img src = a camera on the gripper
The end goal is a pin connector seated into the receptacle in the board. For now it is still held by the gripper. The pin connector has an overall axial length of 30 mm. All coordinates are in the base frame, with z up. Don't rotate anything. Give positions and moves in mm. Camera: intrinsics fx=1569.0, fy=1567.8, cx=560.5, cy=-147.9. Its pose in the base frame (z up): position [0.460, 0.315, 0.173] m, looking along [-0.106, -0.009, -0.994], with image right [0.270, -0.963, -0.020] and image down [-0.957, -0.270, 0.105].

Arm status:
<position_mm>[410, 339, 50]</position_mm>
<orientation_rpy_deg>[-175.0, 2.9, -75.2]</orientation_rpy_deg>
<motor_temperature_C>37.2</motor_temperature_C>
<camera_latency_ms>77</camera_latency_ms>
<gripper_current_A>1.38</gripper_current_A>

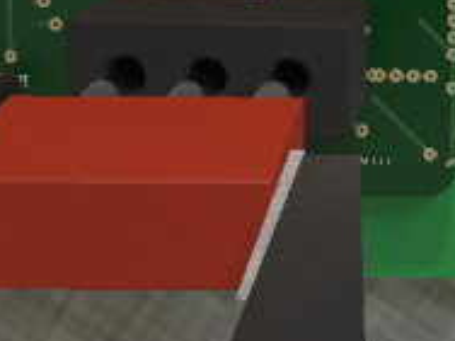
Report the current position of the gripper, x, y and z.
[410, 339, 50]
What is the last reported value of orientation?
[-175.0, 2.9, -75.2]
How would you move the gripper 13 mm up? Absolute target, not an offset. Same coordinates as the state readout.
[410, 339, 63]
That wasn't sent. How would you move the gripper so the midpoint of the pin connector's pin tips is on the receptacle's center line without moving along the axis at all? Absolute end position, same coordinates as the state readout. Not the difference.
[411, 338, 50]
